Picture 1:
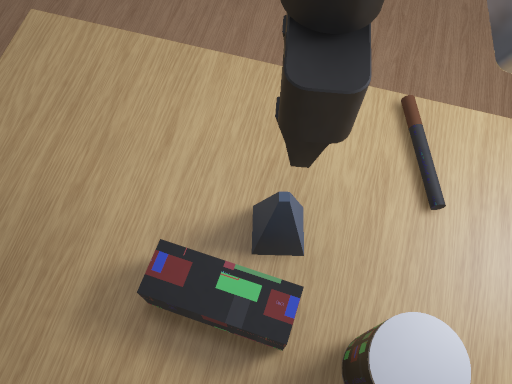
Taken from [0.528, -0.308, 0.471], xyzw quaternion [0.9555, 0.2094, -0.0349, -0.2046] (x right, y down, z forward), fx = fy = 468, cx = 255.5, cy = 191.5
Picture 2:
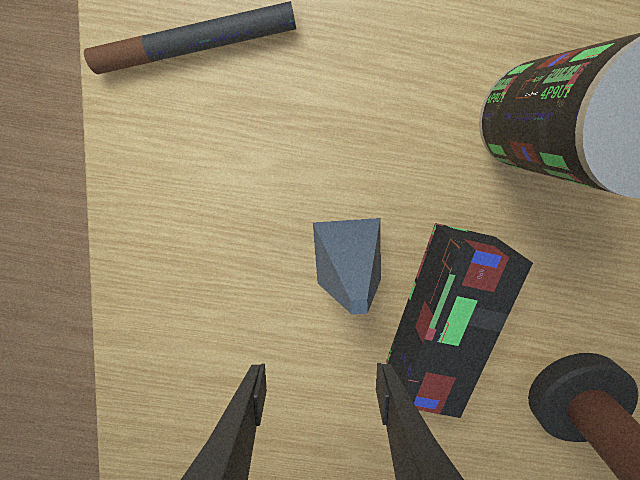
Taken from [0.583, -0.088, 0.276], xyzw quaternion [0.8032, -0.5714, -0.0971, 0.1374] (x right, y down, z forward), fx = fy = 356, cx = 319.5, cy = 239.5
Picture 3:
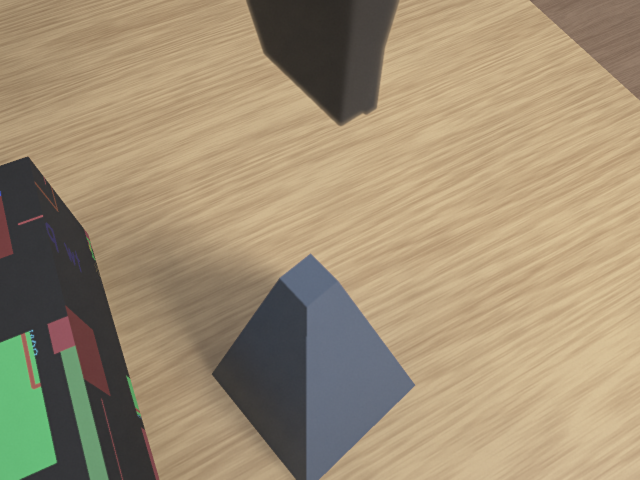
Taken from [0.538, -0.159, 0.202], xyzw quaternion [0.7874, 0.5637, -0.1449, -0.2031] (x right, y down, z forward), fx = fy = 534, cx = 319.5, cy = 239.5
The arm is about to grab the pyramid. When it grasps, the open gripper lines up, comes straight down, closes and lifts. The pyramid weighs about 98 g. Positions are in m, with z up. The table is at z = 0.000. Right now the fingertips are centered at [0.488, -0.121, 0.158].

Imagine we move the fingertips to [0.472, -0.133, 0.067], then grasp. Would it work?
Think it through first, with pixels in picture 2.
Open fingertips: [295, 305] and [362, 304]
Their height above the table: 0.067 m
Way in: a finger hits the pyramid at [367, 311].
Answer: No

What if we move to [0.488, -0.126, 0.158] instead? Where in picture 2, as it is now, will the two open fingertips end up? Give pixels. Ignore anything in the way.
[276, 379] and [386, 379]

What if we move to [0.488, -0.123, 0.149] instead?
[272, 363] and [376, 362]

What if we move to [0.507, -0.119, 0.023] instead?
[295, 230] and [355, 230]

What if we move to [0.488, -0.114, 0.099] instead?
[268, 300] and [348, 300]

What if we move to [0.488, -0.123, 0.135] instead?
[275, 343] and [371, 343]

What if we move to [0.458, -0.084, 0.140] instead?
[177, 376] and [273, 375]

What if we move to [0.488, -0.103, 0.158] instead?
[221, 364] and [333, 363]

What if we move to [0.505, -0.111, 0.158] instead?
[252, 336] and [368, 335]
